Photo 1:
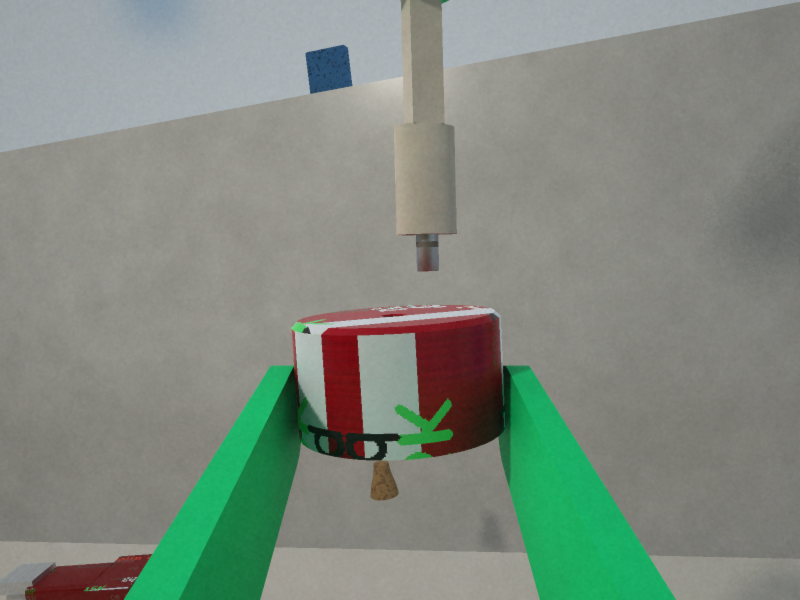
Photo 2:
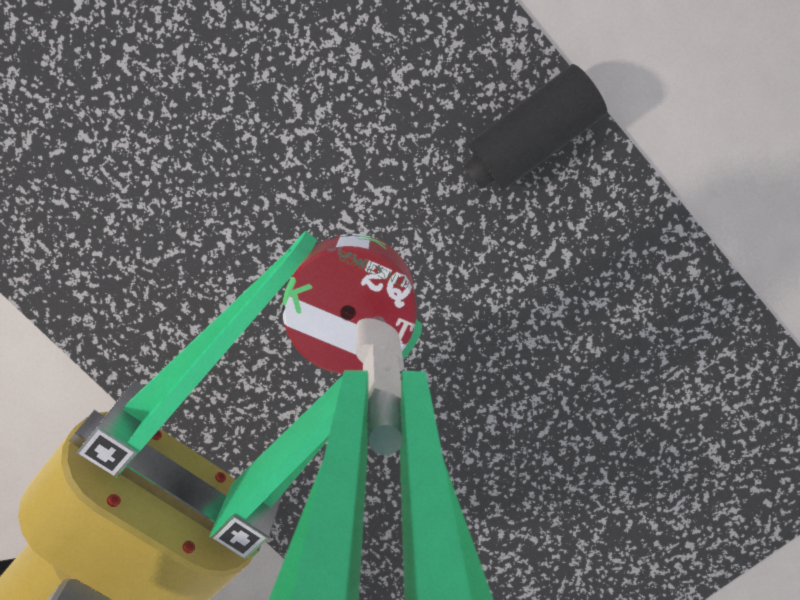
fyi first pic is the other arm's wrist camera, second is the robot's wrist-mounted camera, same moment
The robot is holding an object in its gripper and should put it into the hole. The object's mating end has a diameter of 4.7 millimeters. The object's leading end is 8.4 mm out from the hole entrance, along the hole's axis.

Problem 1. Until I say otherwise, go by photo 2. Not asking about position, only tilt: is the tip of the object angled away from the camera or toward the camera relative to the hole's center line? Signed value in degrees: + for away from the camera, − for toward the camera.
0

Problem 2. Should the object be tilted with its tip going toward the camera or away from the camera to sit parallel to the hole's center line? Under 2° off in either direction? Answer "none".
none

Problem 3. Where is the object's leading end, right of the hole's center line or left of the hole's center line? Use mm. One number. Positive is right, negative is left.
9.4

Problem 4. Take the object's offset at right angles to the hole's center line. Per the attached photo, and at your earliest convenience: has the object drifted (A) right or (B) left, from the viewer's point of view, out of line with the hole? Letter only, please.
A

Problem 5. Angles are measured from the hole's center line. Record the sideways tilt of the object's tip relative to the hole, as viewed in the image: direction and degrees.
Left, 2°

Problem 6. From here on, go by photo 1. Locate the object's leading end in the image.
(428, 271)

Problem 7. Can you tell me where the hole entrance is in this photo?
(394, 315)

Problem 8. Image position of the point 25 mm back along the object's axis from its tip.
(424, 151)

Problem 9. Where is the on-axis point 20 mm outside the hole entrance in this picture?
(388, 216)

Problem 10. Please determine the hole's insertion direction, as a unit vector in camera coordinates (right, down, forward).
[0.06, 1.00, 0.08]

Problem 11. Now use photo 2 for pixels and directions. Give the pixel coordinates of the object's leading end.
(377, 323)

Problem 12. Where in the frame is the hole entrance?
(348, 313)

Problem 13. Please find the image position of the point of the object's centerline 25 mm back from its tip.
(379, 351)

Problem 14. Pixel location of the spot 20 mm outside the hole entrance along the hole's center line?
(343, 333)

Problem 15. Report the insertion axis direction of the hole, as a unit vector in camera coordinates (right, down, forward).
[-0.02, -0.27, 0.96]

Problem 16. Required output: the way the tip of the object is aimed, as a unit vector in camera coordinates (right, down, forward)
[-0.05, -0.27, 0.96]

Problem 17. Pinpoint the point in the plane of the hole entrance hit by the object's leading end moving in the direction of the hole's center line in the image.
(378, 315)

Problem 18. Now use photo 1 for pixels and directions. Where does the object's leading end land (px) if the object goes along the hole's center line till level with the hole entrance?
(430, 310)

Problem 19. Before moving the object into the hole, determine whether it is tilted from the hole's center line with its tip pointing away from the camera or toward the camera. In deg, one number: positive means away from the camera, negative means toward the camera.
-1

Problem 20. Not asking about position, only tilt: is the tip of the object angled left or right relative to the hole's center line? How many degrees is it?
Left, 2°

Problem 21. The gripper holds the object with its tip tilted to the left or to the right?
The tip is tilted to the left.
